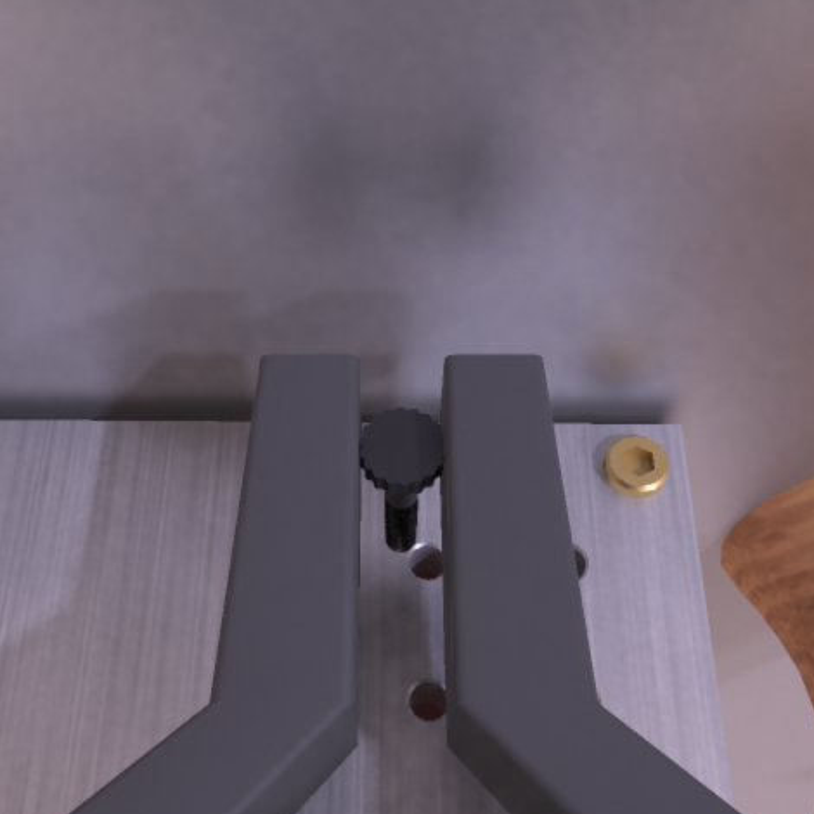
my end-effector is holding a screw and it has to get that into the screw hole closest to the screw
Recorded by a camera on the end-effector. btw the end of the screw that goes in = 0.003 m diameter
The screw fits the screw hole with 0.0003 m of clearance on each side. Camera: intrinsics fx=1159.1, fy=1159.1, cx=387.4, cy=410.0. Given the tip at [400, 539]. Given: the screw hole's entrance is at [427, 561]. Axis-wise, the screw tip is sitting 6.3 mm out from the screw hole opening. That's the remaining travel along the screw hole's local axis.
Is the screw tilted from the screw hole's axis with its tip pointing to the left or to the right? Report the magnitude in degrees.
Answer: 0°

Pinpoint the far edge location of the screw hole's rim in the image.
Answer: [428, 544]

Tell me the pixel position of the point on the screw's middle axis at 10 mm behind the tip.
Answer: [401, 491]

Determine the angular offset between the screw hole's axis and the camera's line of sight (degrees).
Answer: 23

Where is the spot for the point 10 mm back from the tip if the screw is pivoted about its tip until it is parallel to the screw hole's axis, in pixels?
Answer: [401, 491]

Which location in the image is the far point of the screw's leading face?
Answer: [401, 524]

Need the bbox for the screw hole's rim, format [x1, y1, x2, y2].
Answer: [409, 544, 445, 578]

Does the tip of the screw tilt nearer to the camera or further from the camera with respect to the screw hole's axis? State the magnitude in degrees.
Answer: 0°

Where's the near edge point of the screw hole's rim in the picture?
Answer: [426, 578]

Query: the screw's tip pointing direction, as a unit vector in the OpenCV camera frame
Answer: [0.00, 0.51, 0.86]

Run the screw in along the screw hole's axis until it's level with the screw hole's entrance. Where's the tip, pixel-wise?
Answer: [399, 565]
